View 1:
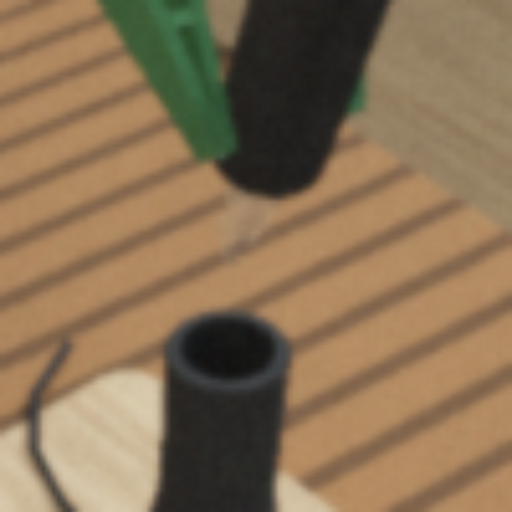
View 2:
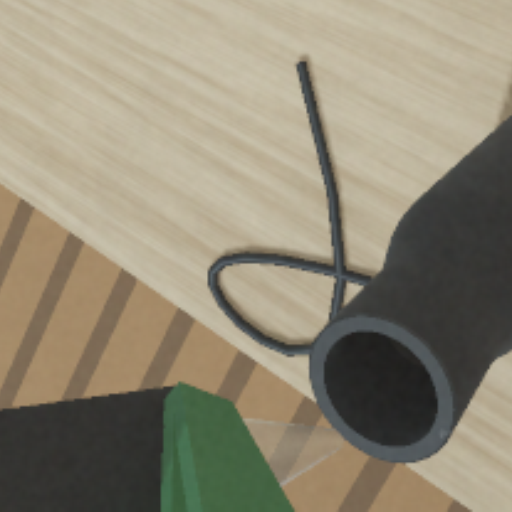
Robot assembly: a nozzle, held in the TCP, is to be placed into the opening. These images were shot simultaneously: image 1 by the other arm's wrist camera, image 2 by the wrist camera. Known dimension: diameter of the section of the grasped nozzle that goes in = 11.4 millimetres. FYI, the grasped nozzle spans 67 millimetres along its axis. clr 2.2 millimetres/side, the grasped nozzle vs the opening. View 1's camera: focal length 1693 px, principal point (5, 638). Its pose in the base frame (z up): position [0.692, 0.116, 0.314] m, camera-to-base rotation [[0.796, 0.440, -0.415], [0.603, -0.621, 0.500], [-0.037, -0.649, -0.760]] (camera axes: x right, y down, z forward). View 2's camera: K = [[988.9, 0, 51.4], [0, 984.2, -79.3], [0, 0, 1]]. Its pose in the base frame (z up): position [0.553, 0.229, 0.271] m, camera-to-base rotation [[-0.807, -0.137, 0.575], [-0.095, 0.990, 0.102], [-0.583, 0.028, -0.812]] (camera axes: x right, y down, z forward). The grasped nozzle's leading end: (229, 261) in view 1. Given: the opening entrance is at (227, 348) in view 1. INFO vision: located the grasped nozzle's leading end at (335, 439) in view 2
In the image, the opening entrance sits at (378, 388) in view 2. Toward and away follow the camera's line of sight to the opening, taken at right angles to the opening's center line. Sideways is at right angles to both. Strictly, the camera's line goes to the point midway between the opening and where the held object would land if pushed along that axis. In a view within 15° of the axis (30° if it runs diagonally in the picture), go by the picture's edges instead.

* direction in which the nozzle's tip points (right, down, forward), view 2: [0.76, 0.20, 0.62]
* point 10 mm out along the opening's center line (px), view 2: (354, 419)

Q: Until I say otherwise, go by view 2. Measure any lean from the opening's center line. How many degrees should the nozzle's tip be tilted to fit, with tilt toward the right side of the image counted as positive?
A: -19°

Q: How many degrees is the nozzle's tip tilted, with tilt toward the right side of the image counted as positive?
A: 19°
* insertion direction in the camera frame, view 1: [0.04, 0.65, 0.76]
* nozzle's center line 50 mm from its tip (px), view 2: (25, 507)
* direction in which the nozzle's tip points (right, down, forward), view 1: [-0.07, 0.37, 0.93]

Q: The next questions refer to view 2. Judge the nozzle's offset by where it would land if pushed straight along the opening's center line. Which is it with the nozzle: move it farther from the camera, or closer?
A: Move it farther from the camera, 1 mm.

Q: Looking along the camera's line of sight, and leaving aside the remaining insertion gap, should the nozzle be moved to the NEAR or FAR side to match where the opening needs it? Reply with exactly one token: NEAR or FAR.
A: FAR
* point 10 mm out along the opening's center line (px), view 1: (231, 299)
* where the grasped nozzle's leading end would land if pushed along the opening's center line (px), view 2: (381, 380)

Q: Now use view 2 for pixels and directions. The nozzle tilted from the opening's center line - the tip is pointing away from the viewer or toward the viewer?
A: away
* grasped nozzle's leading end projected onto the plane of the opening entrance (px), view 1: (222, 352)

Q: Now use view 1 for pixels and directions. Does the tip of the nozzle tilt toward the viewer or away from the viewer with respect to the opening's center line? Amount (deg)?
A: away, 18 deg

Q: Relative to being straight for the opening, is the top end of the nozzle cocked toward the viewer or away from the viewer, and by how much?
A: Toward the viewer, 18°
